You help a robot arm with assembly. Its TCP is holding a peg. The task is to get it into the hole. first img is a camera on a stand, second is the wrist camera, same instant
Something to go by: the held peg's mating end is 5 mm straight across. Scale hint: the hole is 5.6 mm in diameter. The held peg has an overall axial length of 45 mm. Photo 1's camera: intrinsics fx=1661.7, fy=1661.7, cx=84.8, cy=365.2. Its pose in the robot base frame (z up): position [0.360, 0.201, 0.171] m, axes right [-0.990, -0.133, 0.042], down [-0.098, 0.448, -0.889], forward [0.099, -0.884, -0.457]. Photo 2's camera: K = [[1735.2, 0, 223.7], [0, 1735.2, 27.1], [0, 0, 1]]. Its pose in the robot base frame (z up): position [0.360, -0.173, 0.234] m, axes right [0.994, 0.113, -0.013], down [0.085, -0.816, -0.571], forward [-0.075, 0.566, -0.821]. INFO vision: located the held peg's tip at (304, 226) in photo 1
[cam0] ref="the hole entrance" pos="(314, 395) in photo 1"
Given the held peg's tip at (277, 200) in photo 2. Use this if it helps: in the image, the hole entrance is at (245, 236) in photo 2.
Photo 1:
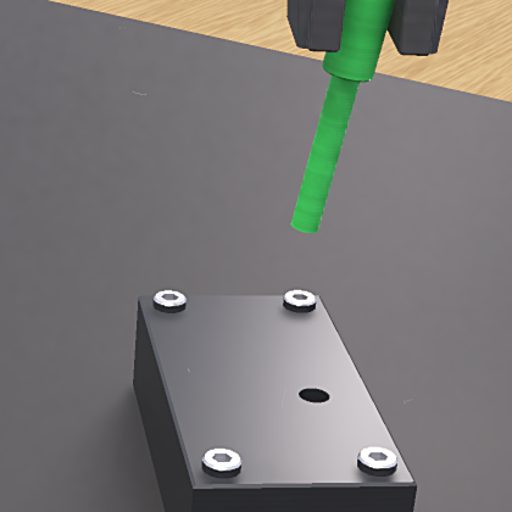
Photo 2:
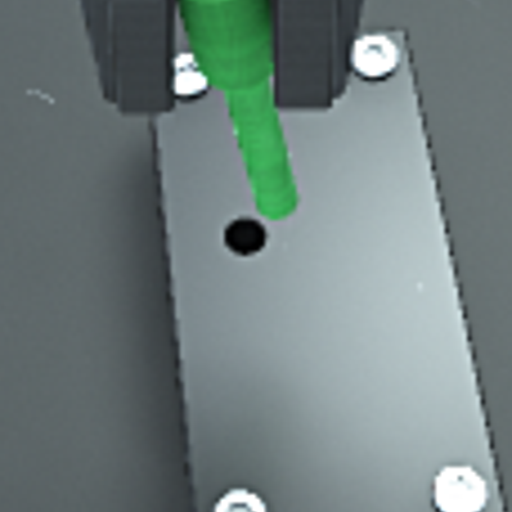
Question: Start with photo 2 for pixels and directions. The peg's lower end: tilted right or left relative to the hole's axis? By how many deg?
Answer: 8 degrees right
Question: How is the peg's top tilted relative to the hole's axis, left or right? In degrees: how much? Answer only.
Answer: 8 degrees left
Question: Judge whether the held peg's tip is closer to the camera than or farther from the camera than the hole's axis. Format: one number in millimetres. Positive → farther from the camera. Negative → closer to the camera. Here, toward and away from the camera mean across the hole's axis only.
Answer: -10.3
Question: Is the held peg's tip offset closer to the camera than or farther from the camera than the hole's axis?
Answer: closer
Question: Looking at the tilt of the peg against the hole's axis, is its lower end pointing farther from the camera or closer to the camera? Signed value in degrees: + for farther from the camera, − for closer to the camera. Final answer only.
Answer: -1
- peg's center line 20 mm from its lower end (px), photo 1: (333, 121)
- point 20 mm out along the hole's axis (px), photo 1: (326, 294)
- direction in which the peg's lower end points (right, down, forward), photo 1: [-0.19, 0.86, 0.47]
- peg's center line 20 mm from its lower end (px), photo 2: (251, 104)
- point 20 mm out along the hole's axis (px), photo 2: (244, 158)
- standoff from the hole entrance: 28.2 mm
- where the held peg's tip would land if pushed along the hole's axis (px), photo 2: (274, 308)
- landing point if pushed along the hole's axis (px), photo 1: (289, 368)
